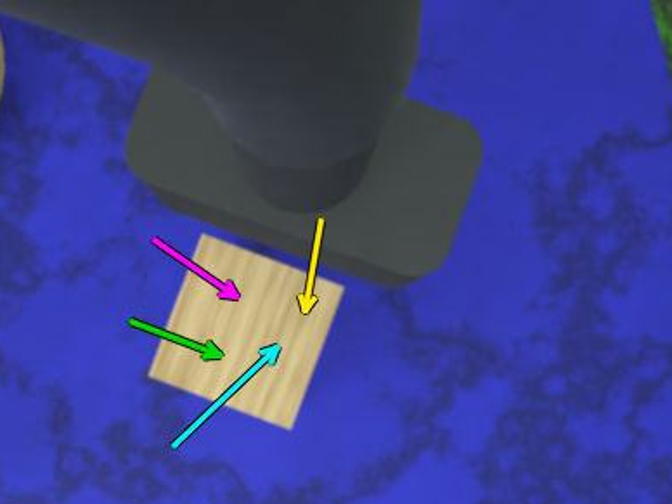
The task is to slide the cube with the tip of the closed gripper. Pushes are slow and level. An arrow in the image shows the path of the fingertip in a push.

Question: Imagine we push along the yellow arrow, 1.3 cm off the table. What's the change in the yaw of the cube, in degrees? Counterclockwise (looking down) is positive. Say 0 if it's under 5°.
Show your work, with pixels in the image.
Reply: The push goes from (321, 220) to (305, 310).
In the image, it goes mostly down.
The center of mass is at (251, 332).
The push's line passes right of the center of mass.
Pushing down, right of the center of mass, turns it clockwise.
Answer: -15
